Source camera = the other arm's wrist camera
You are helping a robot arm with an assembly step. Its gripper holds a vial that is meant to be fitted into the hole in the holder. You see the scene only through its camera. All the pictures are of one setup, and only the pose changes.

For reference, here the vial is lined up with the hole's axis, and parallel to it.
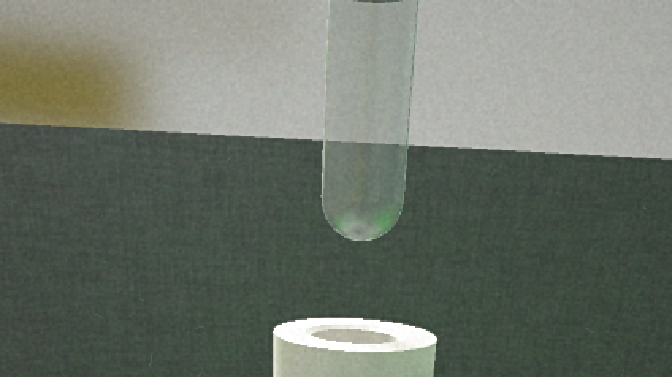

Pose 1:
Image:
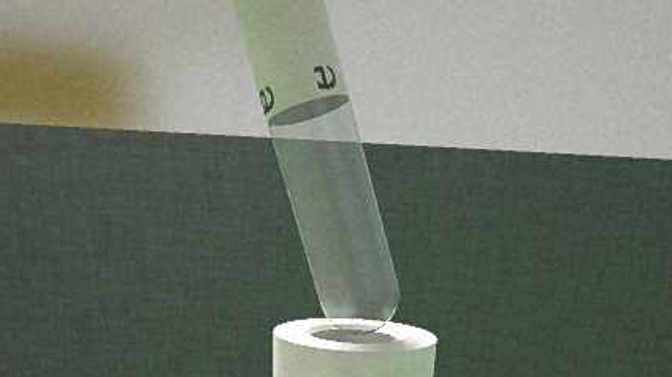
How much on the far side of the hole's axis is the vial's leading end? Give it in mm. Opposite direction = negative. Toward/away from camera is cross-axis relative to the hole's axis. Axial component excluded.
-1.4
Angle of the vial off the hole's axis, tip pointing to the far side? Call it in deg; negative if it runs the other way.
-1
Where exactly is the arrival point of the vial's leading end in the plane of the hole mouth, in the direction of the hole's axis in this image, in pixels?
[369, 335]
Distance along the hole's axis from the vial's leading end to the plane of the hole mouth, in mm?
0.7 mm

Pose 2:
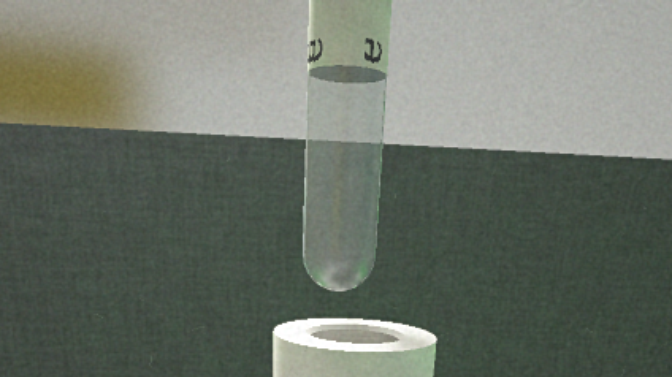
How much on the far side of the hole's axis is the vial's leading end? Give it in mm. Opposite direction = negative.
+12.8
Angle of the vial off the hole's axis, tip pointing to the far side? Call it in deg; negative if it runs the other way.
0
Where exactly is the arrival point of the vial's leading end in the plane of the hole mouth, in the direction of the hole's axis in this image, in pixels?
[336, 321]
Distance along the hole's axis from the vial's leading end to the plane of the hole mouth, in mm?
7.4 mm

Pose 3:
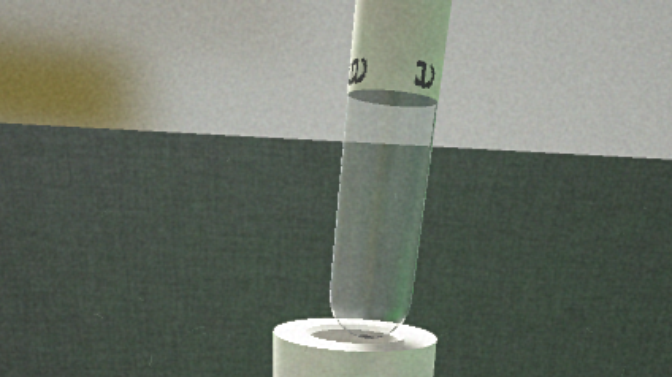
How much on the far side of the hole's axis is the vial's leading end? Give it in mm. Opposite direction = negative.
-4.9
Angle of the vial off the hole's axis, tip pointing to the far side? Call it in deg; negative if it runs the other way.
+1
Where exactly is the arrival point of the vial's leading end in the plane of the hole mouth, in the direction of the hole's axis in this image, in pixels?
[365, 338]
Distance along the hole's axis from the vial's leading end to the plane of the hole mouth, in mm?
0.2 mm

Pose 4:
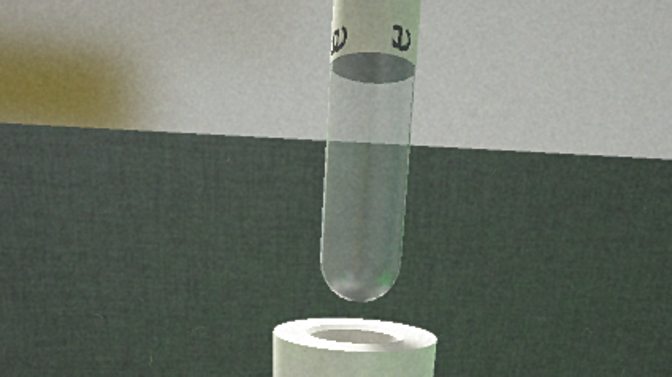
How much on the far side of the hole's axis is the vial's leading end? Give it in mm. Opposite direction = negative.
-1.9
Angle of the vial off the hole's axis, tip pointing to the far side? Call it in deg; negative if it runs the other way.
-7
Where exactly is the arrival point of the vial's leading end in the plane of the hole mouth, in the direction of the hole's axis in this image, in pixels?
[356, 334]
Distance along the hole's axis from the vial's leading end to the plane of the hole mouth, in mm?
7.2 mm

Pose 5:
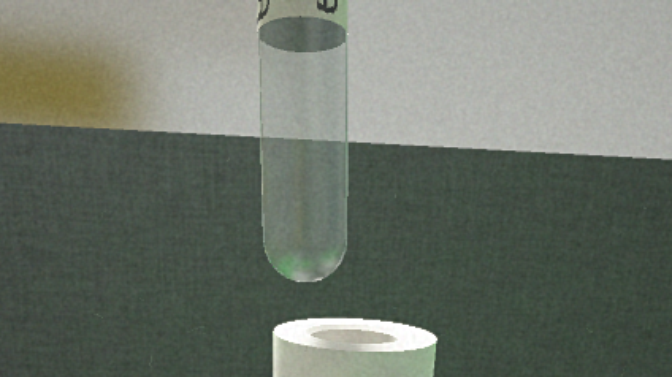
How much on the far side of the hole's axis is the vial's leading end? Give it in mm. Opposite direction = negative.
-5.7
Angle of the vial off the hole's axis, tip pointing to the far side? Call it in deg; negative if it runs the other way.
-6
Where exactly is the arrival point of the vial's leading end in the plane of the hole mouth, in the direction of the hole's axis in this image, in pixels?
[304, 336]
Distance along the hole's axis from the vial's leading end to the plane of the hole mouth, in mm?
11.1 mm

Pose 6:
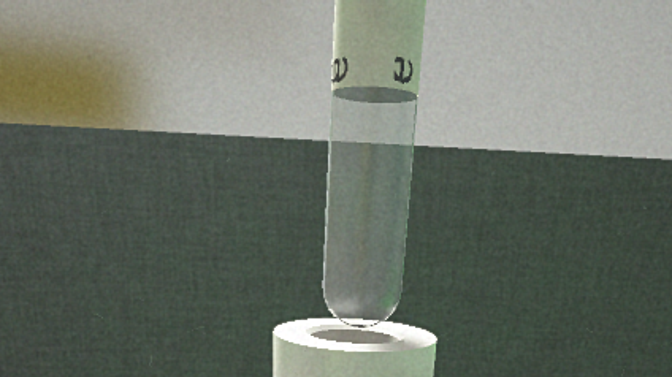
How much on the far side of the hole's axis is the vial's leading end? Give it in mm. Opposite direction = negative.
0.0
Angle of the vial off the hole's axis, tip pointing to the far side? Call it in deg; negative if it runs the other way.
0
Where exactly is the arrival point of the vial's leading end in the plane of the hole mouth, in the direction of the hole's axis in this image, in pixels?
[359, 333]
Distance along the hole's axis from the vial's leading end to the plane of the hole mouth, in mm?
1.6 mm

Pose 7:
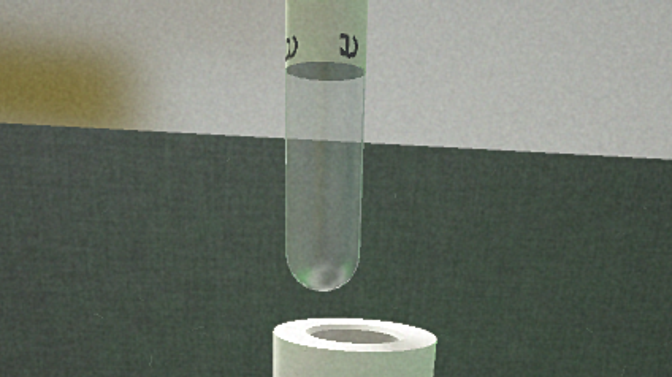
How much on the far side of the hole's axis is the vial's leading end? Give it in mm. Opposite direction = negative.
+10.8
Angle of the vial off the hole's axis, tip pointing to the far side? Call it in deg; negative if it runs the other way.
-1
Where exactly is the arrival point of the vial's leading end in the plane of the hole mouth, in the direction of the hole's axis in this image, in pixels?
[321, 322]
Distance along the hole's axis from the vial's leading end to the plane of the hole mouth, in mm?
7.5 mm
